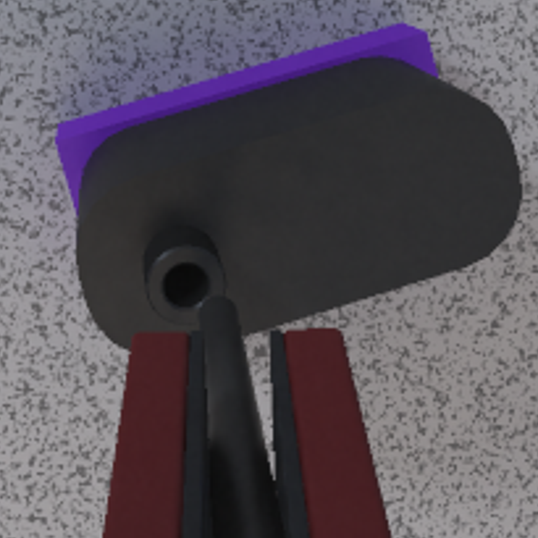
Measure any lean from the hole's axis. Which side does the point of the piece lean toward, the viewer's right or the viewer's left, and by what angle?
The viewer's right, 3°

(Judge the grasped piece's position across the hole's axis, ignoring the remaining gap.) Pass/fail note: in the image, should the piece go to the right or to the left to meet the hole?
To the left

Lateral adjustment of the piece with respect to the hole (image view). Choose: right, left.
Left

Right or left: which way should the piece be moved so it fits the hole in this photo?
left

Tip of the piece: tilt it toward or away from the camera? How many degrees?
Toward, 9°

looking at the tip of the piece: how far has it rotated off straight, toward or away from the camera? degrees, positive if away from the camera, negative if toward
+9°

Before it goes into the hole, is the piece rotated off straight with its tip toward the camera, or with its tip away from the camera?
It's rotated with its tip away from the camera.
